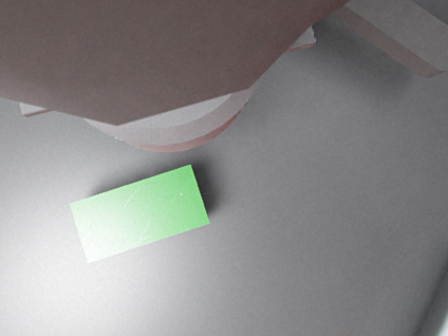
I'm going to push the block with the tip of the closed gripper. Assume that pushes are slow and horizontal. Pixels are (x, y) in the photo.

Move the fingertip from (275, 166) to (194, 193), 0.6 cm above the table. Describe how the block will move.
It slides along with almost no turn.

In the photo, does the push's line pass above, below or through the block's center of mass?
Through it

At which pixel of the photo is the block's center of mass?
(143, 210)
